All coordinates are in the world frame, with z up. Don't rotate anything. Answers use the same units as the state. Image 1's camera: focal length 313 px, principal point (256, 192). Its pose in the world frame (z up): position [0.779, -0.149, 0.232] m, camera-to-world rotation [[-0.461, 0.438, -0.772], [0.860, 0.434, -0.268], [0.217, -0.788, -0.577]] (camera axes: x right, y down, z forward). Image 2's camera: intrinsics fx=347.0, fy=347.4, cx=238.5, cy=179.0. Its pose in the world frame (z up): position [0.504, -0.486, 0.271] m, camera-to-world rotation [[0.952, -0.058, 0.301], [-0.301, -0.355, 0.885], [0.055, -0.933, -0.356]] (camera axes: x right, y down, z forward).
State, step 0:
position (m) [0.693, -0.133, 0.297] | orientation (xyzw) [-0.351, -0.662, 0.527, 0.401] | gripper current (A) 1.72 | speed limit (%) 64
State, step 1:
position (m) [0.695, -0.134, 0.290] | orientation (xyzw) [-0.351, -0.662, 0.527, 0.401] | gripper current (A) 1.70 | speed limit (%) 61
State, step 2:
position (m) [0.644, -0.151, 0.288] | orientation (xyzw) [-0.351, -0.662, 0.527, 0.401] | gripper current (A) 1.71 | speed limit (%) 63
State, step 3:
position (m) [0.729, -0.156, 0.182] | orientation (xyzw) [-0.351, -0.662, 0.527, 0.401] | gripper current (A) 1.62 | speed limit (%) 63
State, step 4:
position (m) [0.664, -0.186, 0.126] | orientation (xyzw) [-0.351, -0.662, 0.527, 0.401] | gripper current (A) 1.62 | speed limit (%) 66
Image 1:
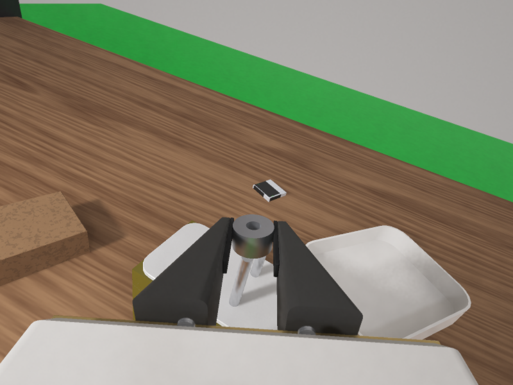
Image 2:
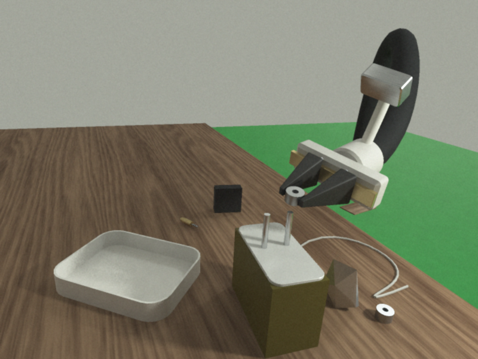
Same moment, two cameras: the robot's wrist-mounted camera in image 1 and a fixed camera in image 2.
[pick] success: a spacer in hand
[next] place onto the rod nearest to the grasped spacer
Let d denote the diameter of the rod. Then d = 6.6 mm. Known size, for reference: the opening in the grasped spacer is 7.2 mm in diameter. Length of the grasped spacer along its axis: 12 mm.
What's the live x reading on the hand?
0.664 m
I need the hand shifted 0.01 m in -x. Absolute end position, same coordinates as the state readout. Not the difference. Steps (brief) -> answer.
Now at [0.664, -0.186, 0.126]
Move by [-0.010, 0.000, 0.000]
x: 0.664 - 0.010 = 0.654
y: -0.186 + 0.000 = -0.186
z: 0.126 + 0.000 = 0.126
Final answer: [0.654, -0.186, 0.126]
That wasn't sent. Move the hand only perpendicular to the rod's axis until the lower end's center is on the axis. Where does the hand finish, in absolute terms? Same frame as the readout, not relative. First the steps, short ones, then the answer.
Now at [0.664, -0.186, 0.126]
Move by [-0.003, -0.002, 0.000]
x: 0.664 - 0.003 = 0.661
y: -0.186 - 0.002 = -0.188
z: 0.126 + 0.000 = 0.126
Final answer: [0.661, -0.188, 0.126]
